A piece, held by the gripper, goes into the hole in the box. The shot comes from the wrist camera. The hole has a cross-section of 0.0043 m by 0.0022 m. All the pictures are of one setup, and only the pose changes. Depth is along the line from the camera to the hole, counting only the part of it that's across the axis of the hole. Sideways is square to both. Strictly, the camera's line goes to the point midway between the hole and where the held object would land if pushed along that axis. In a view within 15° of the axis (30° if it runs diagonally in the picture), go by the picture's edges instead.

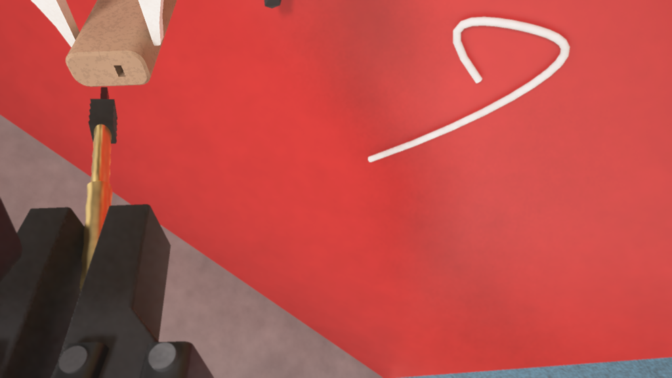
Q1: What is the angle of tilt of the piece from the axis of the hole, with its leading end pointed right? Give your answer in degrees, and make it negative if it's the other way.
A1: -12
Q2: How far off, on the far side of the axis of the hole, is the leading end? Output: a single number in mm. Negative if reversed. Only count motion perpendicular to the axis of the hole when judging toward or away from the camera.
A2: -0.6
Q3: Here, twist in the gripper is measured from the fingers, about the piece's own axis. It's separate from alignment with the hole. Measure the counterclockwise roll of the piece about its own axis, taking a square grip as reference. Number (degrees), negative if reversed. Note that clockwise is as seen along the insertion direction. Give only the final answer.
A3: -14
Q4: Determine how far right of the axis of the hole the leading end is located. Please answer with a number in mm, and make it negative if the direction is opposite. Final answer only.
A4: -1.5
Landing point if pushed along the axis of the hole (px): (115, 67)
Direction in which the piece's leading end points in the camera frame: [-0.24, -0.79, 0.57]

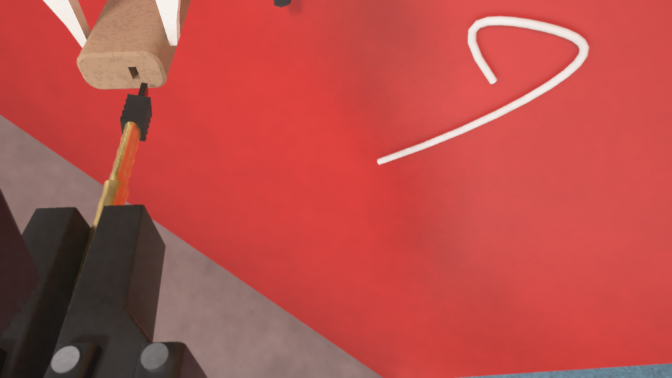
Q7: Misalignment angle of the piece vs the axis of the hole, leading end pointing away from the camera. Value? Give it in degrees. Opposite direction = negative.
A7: -4
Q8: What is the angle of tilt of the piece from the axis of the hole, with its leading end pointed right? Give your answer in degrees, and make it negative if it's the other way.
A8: -2
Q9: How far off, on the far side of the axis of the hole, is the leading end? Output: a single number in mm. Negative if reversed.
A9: 1.7
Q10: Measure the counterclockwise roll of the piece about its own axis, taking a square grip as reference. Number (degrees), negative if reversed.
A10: -15
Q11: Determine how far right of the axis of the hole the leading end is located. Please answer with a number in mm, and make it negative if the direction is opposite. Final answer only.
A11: 3.9
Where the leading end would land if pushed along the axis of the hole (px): (146, 82)
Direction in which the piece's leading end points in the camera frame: [-0.03, -0.82, 0.58]
